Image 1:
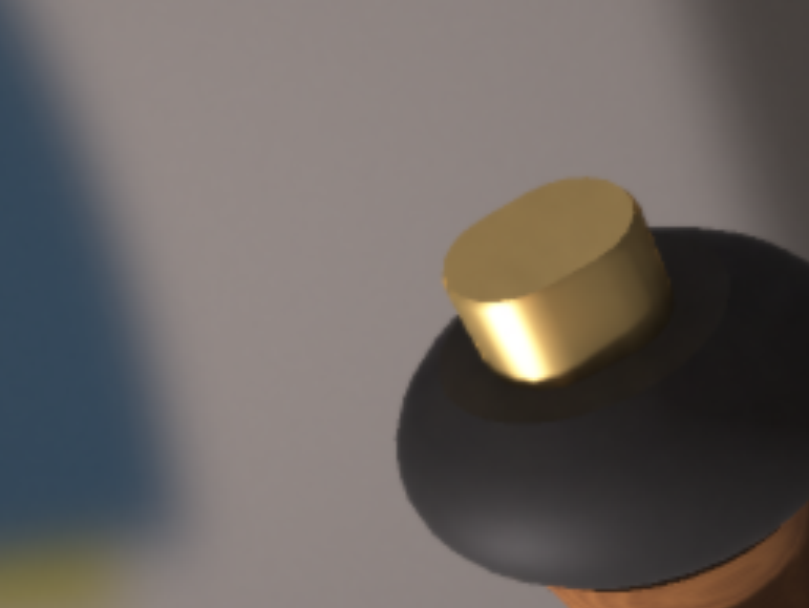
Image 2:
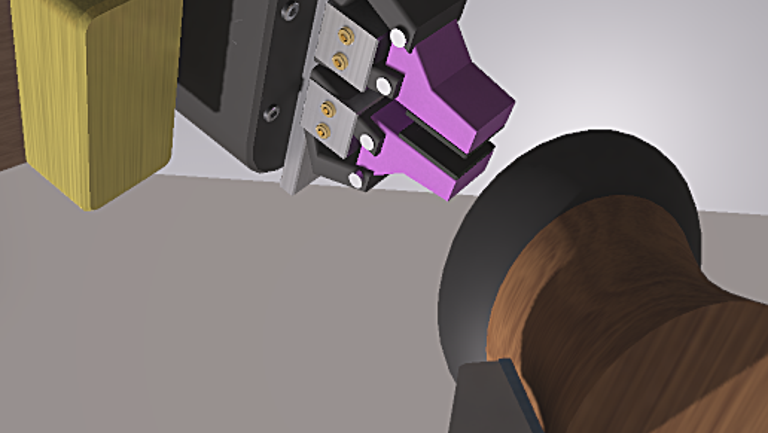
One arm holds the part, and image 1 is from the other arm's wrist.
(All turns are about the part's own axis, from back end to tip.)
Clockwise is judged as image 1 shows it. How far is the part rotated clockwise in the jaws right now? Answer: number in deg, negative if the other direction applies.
-24.5
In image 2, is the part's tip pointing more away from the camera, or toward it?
Away
